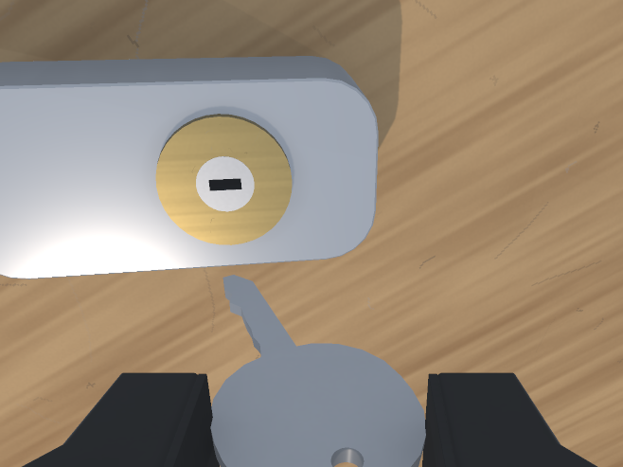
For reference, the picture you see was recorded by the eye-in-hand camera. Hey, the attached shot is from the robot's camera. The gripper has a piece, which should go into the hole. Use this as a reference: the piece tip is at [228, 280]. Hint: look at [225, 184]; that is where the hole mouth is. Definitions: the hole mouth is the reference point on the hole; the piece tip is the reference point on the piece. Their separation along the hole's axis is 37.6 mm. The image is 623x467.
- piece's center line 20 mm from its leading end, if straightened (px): [229, 350]
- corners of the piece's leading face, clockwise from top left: [223, 277], [233, 274], [234, 283], [224, 286]
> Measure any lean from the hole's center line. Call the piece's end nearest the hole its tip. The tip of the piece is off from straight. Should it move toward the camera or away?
away
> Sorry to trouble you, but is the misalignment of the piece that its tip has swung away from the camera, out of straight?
No
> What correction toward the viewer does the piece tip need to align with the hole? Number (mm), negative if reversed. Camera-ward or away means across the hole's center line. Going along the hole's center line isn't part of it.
+2.4
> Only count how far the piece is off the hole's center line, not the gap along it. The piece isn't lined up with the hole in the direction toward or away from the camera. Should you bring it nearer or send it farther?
Nearer
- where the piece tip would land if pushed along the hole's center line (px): [227, 195]
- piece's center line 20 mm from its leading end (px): [275, 355]
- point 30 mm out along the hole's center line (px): [225, 247]
